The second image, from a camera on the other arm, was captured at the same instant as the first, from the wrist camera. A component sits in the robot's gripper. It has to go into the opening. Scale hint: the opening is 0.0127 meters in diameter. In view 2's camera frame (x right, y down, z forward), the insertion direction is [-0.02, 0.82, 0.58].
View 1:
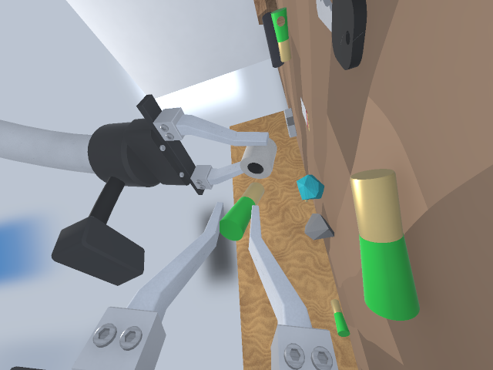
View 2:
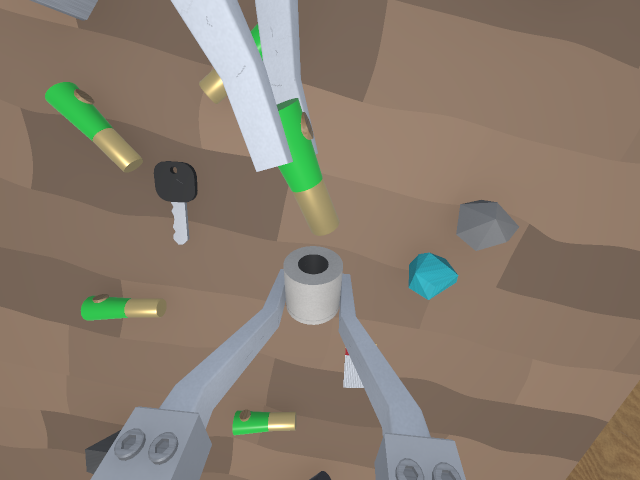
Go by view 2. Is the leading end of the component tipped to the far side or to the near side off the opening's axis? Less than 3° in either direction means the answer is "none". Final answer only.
none
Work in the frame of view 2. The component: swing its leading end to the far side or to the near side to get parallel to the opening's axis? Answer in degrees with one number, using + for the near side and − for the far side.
1
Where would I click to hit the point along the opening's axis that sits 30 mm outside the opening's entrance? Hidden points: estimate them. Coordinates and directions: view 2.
(314, 197)
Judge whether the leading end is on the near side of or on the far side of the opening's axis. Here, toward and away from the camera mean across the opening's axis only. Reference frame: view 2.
far side
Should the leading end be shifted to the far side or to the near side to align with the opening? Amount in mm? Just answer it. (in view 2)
near side, 3.9 mm
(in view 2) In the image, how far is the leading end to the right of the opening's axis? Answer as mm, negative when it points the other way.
4.4
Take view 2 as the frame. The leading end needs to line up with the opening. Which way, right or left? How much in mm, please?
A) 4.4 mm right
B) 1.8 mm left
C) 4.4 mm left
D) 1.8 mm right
C
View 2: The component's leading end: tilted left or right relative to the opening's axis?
right
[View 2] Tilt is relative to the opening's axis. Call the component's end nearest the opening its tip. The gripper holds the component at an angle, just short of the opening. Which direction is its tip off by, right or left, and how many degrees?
Right, 22 degrees
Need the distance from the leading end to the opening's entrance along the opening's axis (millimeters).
15.8 mm
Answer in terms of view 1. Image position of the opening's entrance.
(255, 168)
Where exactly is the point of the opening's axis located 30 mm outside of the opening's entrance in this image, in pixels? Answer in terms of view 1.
(244, 201)
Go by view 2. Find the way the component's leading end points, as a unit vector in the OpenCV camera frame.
[0.35, 0.76, 0.55]
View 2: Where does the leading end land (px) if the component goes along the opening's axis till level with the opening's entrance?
(324, 258)
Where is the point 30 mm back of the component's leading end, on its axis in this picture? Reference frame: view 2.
(294, 154)
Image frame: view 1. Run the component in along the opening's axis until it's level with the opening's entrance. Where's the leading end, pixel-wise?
(261, 172)
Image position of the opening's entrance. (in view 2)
(313, 263)
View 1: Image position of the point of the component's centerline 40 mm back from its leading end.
(233, 225)
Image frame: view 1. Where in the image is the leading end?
(256, 188)
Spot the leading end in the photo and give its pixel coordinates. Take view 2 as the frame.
(325, 226)
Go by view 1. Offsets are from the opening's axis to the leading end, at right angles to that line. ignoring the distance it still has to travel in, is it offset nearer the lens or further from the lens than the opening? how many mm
further from the lens, 2.3 mm
